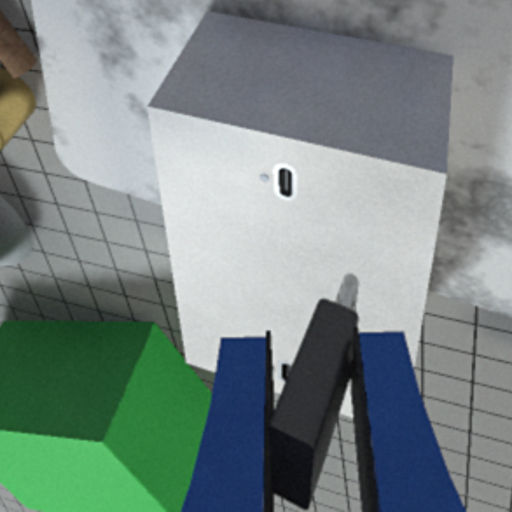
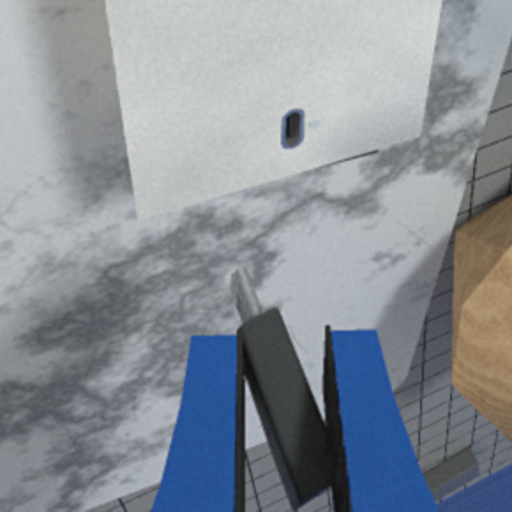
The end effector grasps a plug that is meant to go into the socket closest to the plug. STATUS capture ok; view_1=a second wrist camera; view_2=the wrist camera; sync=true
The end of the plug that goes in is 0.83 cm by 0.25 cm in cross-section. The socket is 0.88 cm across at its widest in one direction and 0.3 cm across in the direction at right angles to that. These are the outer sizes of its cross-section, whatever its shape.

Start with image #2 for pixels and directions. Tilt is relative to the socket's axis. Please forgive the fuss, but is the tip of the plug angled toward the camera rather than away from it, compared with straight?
Yes
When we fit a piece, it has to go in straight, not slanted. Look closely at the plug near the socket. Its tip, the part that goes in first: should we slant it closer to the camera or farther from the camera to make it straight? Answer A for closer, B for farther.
B
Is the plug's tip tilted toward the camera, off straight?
Yes.
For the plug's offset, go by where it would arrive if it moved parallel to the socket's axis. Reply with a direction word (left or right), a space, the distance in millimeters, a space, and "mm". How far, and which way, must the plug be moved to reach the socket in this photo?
right 17 mm
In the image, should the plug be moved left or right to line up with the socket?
Right
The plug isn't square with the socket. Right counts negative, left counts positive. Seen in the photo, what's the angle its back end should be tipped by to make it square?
4°
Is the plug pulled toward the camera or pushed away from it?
pushed
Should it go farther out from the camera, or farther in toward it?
Farther in toward the camera, 1 mm.
